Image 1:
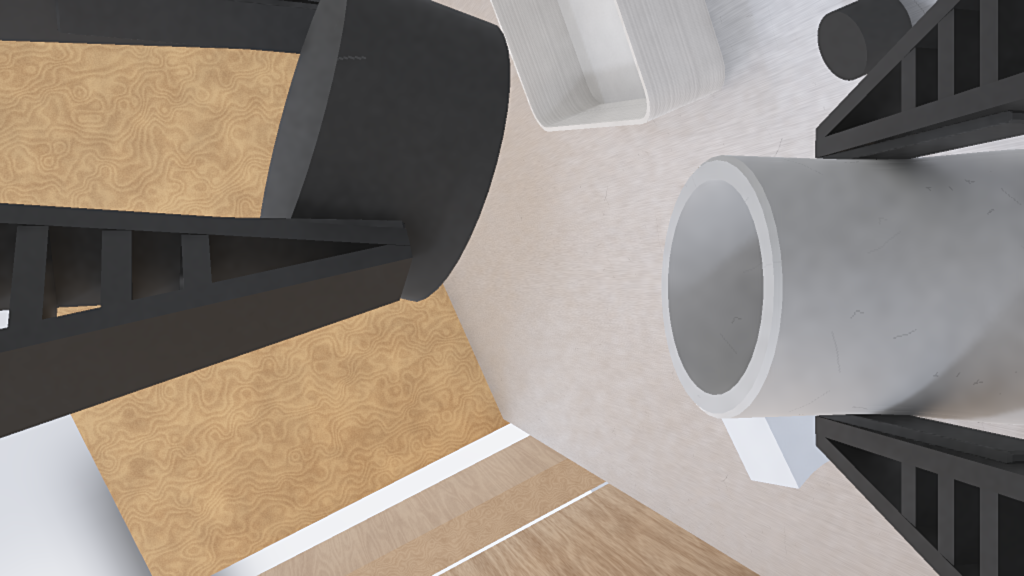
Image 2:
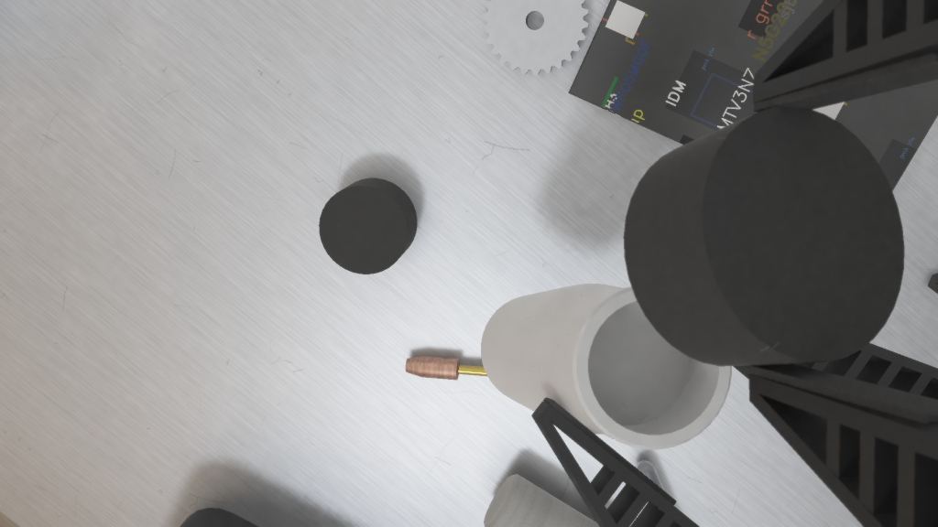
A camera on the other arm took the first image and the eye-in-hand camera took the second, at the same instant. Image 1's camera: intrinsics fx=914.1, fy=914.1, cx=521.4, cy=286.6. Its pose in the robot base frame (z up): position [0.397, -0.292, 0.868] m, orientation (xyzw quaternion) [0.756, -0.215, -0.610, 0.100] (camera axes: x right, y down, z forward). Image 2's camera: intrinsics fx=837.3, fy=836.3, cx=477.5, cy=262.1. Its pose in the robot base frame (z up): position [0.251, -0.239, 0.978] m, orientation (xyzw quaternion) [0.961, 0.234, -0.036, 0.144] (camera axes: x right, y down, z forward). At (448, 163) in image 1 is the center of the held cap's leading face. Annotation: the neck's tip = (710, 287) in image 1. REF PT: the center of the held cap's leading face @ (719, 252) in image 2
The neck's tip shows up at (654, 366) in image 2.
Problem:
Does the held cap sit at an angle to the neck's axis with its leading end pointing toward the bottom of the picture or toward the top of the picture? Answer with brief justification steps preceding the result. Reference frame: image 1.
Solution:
Leading end at (448, 163)
10 mm back along its center line: (374, 141)
If it were straight, that would be at (370, 161)
The difference has a component of 19.2 px toward the top of the picture
At about 8.01 px/mm, that's 19.2 / 8.01 = 2.4 mm
Its back end leans asin(2.4 / 10) = 14° that way, so its leading end points toward the bottom of the picture
Answer: down
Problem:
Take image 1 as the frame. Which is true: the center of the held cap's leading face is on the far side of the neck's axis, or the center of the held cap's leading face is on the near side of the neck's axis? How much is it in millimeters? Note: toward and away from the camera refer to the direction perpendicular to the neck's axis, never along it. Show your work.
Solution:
Image 1: leading end at (448, 163), neck at (710, 287)
Image 2: leading end at (719, 252), neck at (654, 366)
Let g be the gap along the axis, d the offset away from image 1's camera, and s the offset downward in image 1
s ≈ -15.0 mm
In image 1 it looks 33.1 mm out along the axis: 0.9 g + 0.43 d + 0.03 s = 33.1
In image 2 it looks 8.1 mm out along the axis: 0.32 g - 0.78 d - 0.54 s = 8.1
Solving: g = 31.2 mm, d = 12.8 mm
Answer: 12.8 mm to the far side
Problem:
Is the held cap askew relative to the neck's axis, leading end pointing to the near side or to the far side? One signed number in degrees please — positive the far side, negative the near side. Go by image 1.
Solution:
9
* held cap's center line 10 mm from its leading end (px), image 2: (762, 242)
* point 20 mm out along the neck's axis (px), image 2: (691, 372)
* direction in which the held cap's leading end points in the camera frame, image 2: [-0.38, 0.14, 0.91]
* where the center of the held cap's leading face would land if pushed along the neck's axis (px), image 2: (656, 266)
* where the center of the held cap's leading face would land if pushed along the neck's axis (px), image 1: (672, 171)
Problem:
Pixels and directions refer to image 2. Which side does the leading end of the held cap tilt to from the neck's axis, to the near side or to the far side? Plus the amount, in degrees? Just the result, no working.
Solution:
16° to the near side
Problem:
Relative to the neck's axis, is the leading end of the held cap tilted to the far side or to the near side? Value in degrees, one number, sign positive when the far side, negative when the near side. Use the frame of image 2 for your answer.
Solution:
-16
